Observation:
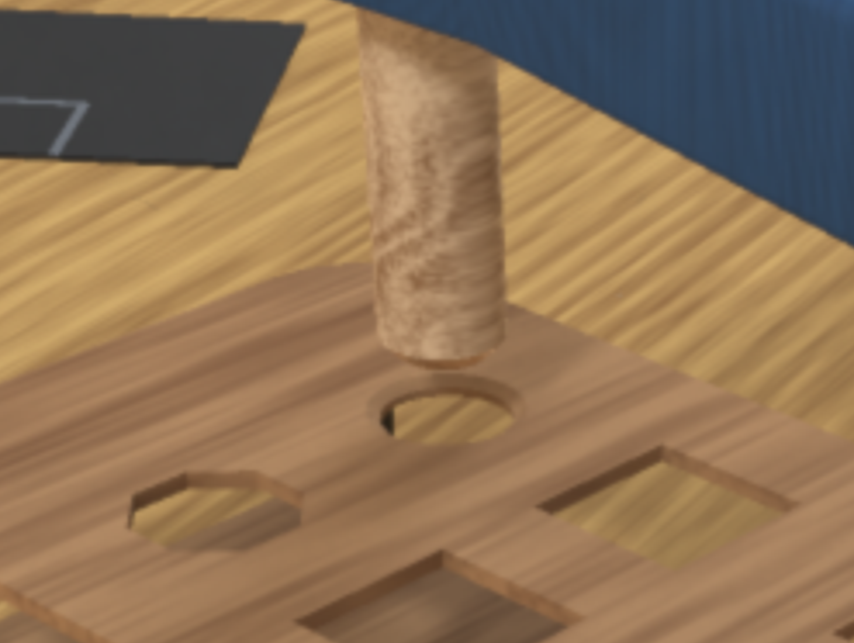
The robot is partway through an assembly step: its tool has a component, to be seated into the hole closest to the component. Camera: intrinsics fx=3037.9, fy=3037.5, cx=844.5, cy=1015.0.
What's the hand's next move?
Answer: It's lined up and straight, so slide it straight in.
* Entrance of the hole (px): [446, 408]
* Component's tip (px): [443, 352]
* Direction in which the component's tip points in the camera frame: [-0.03, 0.80, 0.60]
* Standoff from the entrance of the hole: 6 mm
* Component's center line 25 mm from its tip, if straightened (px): [432, 88]
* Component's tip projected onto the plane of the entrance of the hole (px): [446, 409]
